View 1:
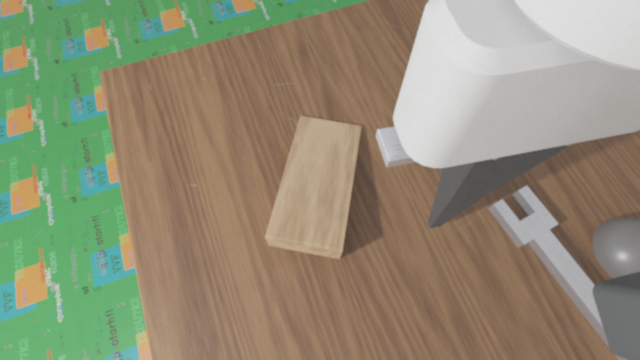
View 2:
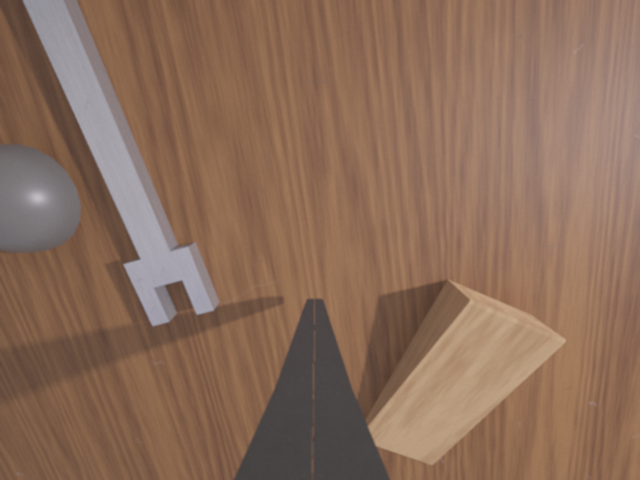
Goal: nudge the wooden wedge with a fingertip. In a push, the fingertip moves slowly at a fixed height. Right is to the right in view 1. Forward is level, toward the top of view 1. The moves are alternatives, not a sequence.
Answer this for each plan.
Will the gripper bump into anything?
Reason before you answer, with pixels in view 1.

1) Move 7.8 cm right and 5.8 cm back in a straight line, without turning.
Path of the gripper's tip: (433, 225) to (555, 307)
Height above the table: 1.3 cm to 1.3 cm
Nothing is in the way.
Answer: No.

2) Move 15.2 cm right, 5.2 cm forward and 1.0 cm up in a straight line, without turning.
Path of the gripper's tip: (433, 225) to (618, 160)
Height above the table: 1.3 cm to 2.3 cm
Nothing is in the way.
Answer: No.
